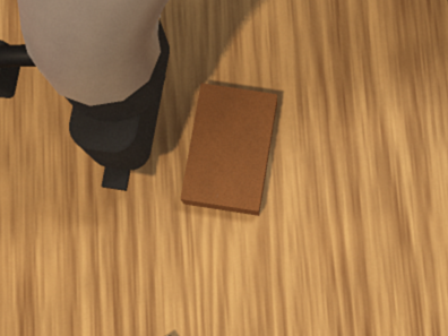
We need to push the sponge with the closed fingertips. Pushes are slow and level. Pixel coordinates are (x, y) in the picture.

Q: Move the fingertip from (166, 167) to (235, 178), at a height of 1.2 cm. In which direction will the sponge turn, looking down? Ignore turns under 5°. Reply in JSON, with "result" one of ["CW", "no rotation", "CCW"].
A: {"result": "CCW"}
